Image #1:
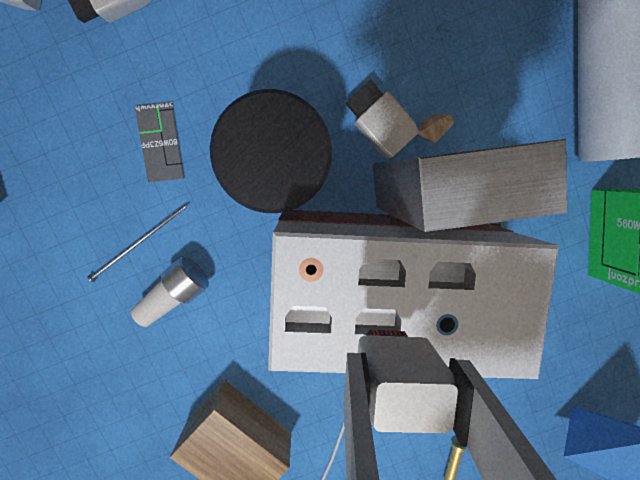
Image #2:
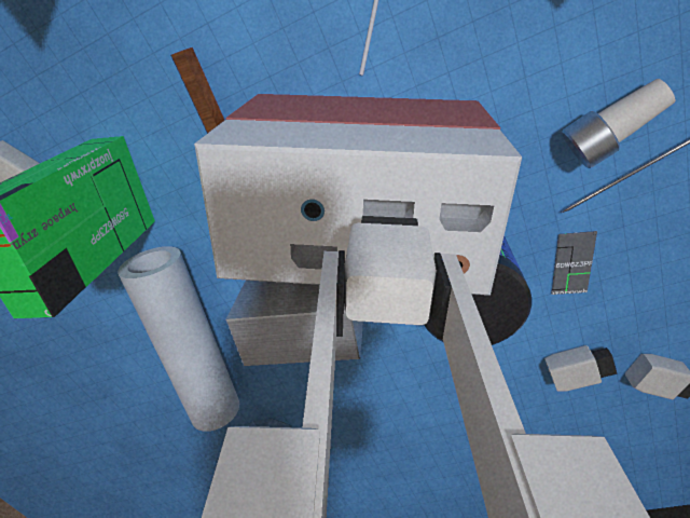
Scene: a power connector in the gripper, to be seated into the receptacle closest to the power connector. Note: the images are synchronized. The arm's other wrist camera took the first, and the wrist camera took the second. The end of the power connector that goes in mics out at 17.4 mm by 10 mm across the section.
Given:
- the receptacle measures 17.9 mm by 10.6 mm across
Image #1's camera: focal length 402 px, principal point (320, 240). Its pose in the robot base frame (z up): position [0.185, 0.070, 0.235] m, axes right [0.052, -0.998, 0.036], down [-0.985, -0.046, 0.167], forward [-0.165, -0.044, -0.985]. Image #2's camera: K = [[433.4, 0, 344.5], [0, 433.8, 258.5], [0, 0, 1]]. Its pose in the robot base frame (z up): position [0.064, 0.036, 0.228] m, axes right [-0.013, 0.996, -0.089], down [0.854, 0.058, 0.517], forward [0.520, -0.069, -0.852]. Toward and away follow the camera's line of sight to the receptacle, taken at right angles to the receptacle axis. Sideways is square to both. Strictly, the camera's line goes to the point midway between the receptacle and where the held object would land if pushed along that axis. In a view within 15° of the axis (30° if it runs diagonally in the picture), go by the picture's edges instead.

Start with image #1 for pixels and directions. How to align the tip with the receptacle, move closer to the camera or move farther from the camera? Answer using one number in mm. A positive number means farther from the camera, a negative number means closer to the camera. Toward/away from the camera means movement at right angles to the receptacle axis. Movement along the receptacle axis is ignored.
-1
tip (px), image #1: (386, 343)
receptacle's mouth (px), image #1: (378, 322)
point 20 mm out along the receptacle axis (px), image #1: (389, 344)
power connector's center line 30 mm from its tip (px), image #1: (407, 391)
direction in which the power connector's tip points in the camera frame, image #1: [-0.04, -0.18, 0.98]
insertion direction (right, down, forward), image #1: [-0.04, -0.17, 0.99]
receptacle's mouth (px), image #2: (388, 214)
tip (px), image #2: (388, 230)
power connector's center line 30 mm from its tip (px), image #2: (388, 282)
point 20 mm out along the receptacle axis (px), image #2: (387, 241)
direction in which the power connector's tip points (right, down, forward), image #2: [0.09, -0.51, 0.86]
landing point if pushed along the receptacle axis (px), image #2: (388, 209)
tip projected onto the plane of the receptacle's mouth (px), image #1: (377, 326)
